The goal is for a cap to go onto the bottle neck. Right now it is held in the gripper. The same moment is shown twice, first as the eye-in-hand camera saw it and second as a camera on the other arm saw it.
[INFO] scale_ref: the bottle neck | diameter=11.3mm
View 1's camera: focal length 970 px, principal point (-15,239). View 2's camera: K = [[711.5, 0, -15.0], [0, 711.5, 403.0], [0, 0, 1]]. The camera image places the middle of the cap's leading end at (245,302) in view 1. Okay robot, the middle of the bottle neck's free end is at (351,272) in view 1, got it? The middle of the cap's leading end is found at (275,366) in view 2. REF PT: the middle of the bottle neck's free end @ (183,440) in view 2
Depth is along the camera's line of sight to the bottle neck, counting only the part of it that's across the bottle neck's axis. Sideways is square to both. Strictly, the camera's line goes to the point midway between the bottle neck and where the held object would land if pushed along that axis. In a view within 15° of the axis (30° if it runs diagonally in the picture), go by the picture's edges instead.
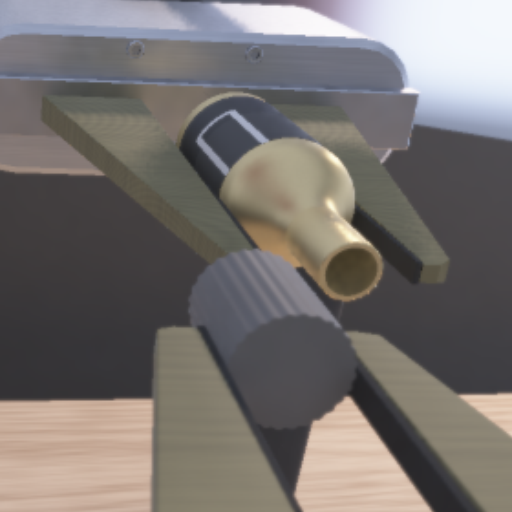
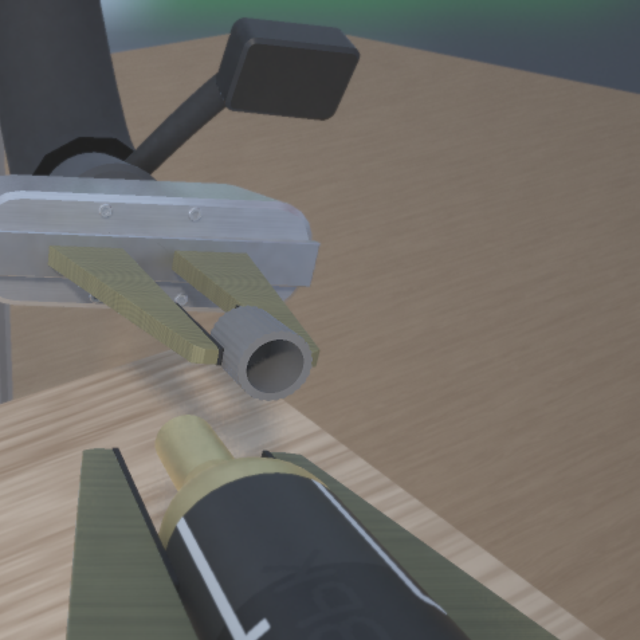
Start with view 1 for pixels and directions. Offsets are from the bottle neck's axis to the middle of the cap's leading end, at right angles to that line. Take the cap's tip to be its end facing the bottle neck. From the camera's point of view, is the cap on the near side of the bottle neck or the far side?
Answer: The near side.
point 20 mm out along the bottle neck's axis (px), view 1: (402,324)
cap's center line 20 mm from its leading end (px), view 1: (290,372)
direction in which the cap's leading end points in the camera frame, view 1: [-0.04, -0.38, 0.92]
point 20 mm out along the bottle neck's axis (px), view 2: (156,399)
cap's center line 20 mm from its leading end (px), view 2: (242,338)
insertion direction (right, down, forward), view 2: [0.04, 0.41, -0.91]
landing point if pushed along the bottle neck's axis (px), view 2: (331,415)
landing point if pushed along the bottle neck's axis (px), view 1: (200,235)
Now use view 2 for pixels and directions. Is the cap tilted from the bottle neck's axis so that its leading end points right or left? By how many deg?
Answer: 0 degrees
